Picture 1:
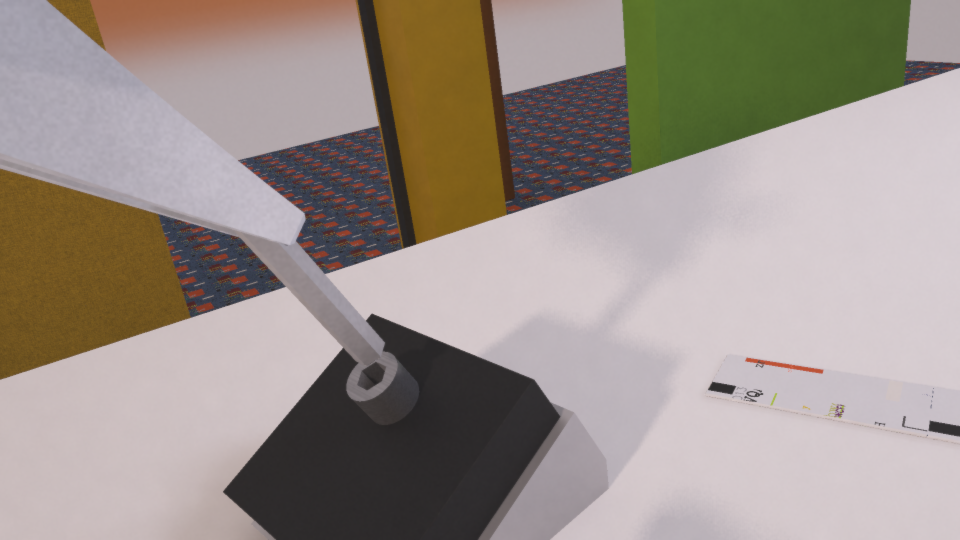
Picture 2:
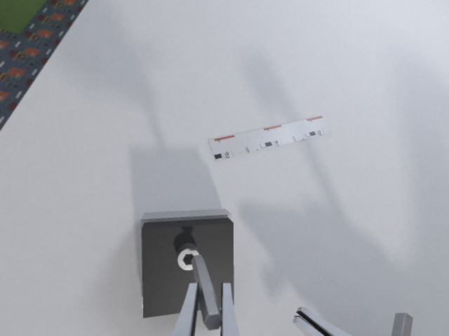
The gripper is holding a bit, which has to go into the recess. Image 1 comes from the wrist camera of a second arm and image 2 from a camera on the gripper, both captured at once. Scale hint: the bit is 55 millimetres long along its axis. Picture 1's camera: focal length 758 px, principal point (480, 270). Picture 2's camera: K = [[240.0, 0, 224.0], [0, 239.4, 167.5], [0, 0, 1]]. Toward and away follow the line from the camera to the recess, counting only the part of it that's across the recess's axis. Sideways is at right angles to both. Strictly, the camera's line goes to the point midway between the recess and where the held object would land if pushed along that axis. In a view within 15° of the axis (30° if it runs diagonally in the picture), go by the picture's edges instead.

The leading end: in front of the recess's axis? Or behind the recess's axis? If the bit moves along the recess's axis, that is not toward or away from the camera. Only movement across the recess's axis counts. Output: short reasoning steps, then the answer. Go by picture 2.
Picture 2: leading end at (197, 260), recess at (189, 259)
Picture 1: leading end at (371, 353), recess at (371, 375)
Let g be the gap along the axis, d the offset away from picture 2's camera, and s the offset to the right in picture 2
s ≈ 4.8 mm
In picture 2 it looks 1.5 mm out along the axis: 0.39 g + 0.92 d - 0.04 s = 1.5
In picture 1 it looks 3.6 mm out along the axis: 0.77 g - 0.26 d - 0.58 s = 3.6
Solving: g = 7.8 mm, d = -1.5 mm
Final answer: In front
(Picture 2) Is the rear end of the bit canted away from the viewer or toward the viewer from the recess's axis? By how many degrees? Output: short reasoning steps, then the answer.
Leading end at (197, 260)
50 mm back along its center line: (211, 313)
If it were straight, that would be at (211, 313)
The difference has a component of 0.0 px toward the viewer
At about 2.48 px/mm, that's 0.0 / 2.48 = 0.0 mm
Its rear end leans asin(0.0 / 50) = 0° that way
Final answer: 0°
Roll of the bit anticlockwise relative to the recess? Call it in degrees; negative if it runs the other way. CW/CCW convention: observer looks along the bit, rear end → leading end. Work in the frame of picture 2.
0
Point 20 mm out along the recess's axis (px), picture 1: (321, 322)
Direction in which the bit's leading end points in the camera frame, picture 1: [0.44, 0.65, 0.62]
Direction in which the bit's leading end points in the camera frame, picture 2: [-0.22, -0.03, 0.98]
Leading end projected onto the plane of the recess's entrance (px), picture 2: (196, 255)
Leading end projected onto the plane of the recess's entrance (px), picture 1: (389, 373)
